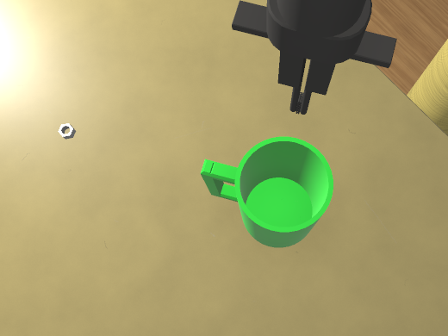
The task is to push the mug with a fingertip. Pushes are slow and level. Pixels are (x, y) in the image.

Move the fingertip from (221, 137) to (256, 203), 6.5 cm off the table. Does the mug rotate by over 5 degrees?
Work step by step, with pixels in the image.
In the image, it goes mostly down.
The center of mass is at (273, 198). Projected to the push's height, it's at (273, 193).
The push's line passes left of the center of mass.
Pushing down, left of the center of mass, turns it counterclockwise.
Answer: Yes.
